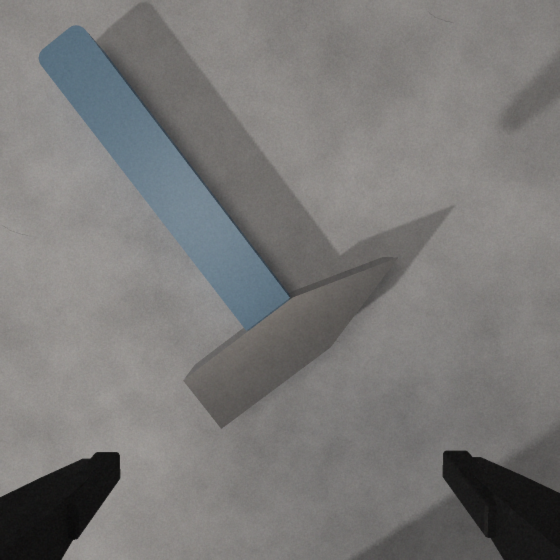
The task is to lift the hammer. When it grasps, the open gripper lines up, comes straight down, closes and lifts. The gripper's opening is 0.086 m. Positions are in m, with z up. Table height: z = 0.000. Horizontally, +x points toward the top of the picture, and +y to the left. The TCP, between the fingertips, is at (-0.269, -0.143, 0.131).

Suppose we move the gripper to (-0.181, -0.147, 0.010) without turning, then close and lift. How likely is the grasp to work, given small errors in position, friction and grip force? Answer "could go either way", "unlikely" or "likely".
unlikely
